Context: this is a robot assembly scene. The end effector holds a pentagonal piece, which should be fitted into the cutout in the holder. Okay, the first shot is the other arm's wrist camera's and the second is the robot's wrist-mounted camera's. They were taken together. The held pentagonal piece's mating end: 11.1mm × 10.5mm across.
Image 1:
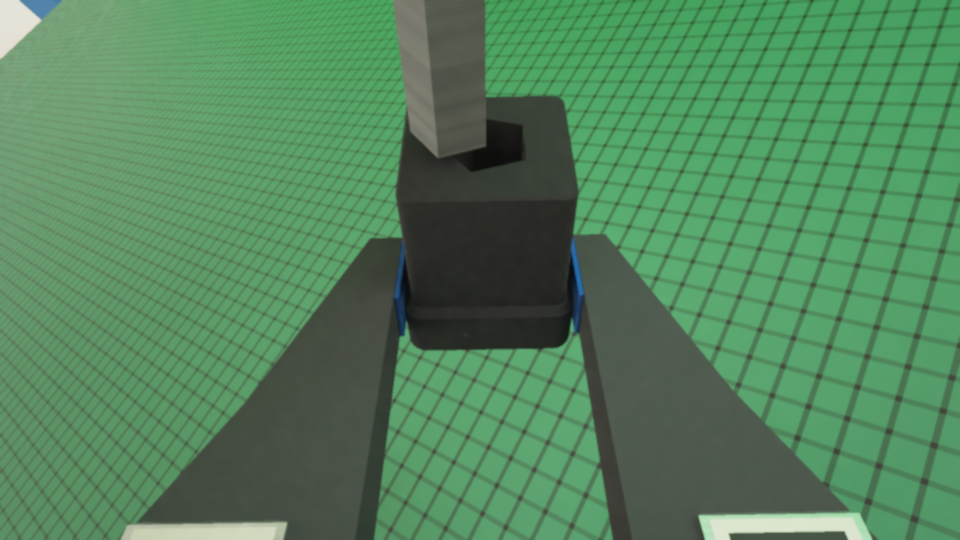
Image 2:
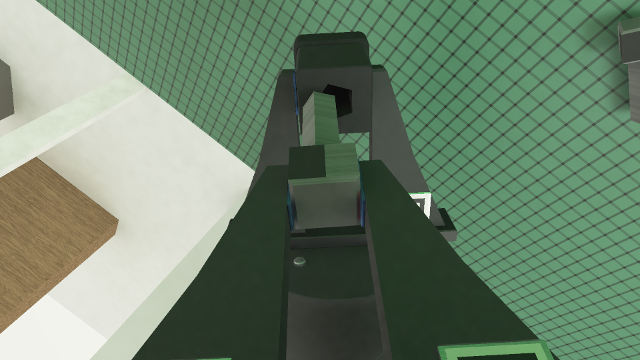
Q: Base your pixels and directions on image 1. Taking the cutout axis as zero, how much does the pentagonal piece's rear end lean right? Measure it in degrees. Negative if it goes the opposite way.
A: 0
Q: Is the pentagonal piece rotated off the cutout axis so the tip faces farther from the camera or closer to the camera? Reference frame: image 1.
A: farther
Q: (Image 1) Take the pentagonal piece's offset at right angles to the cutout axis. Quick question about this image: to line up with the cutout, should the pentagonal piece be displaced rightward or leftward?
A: It should be displaced rightward.
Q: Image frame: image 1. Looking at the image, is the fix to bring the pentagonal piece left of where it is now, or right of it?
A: The fix is to bring it right.
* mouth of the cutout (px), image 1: x=486, y=142
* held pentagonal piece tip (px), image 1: x=451, y=130
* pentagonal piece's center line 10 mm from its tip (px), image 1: x=448, y=70
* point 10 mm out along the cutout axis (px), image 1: x=485, y=81
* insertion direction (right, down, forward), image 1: [0.01, 0.66, 0.75]
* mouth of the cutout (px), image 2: x=335, y=102
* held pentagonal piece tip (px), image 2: x=320, y=106
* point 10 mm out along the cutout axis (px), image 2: x=336, y=116
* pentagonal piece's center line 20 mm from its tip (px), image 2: x=322, y=142
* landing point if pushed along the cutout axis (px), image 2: x=320, y=103
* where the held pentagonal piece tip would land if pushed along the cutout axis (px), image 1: x=452, y=143
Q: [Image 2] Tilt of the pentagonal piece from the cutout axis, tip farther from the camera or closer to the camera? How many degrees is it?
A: 5° closer
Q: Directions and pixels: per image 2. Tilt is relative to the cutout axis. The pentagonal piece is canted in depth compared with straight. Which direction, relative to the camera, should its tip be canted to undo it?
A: Away from the camera
